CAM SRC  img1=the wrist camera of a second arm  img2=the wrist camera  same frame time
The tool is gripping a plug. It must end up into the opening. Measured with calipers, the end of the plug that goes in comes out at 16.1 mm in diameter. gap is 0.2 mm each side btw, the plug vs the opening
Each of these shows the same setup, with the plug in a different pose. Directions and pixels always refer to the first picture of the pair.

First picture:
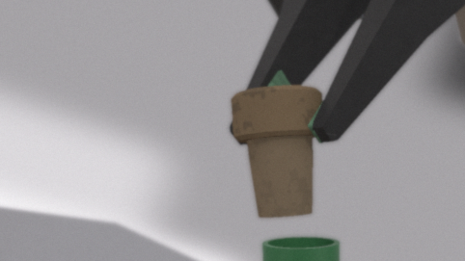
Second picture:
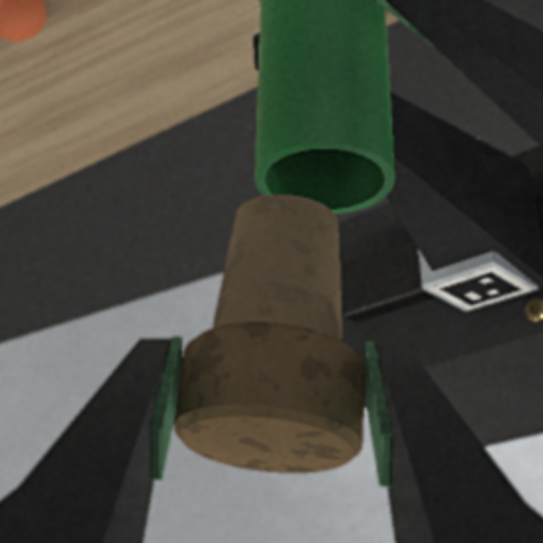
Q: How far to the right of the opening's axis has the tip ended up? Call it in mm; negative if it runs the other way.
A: -4

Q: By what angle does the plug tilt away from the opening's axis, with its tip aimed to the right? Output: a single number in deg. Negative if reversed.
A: 3

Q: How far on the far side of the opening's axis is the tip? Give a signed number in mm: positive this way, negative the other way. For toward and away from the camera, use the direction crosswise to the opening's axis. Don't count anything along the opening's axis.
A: 3
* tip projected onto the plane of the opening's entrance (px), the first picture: [285, 240]
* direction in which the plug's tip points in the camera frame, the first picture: [0.07, 0.99, 0.08]
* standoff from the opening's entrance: 6 mm

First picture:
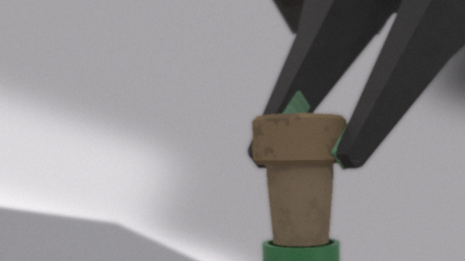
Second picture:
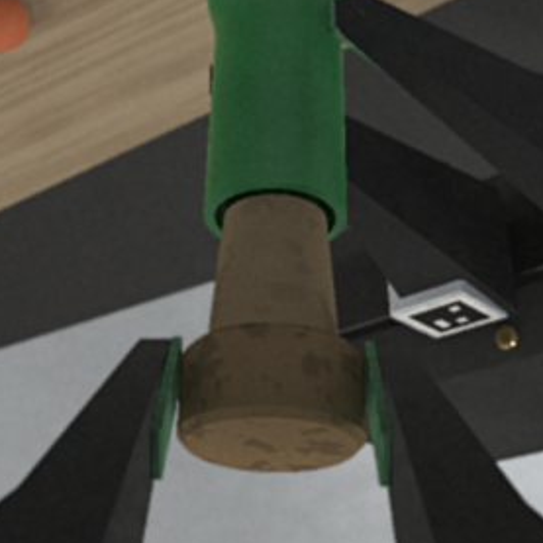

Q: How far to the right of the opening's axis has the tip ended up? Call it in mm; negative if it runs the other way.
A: 0

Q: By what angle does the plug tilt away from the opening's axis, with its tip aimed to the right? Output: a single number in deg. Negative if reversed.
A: 0

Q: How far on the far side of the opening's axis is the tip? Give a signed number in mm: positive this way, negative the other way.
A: 0
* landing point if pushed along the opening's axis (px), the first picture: [301, 242]
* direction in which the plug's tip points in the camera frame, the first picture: [0.01, 0.99, 0.12]
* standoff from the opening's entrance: 0 mm

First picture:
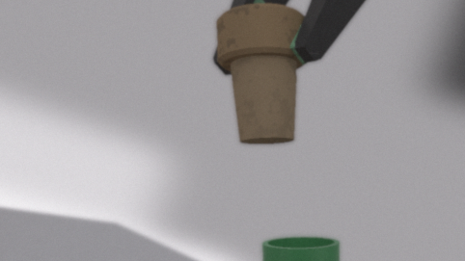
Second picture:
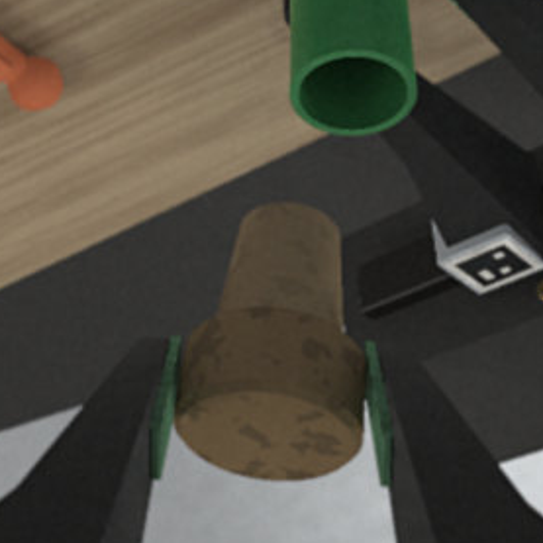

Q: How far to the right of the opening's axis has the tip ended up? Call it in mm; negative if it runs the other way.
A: -8

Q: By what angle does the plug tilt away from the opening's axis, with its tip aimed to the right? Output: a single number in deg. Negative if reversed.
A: 1

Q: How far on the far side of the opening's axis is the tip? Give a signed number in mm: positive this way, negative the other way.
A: 5
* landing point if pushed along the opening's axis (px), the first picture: [269, 239]
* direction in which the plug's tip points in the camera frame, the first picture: [0.04, 1.00, 0.02]
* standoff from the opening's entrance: 25 mm

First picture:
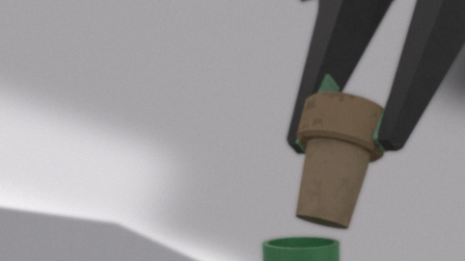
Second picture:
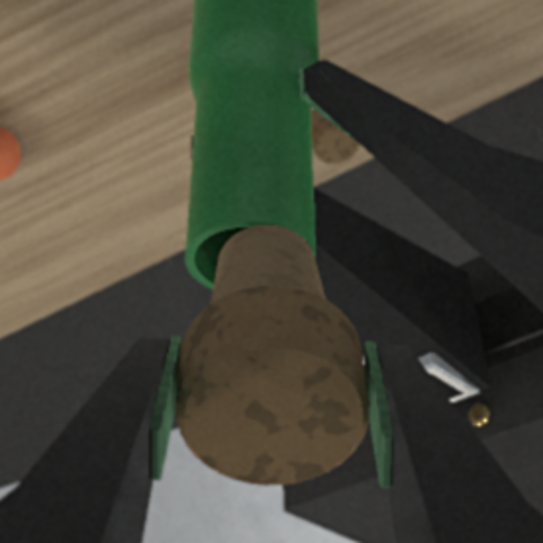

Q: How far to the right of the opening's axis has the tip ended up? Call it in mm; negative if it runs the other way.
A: 5

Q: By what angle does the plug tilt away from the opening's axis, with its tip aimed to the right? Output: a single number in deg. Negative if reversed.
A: -14

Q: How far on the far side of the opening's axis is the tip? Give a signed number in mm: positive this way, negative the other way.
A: 2
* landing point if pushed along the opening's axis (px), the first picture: [321, 240]
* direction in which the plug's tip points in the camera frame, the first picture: [-0.24, 0.96, -0.13]
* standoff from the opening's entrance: 5 mm
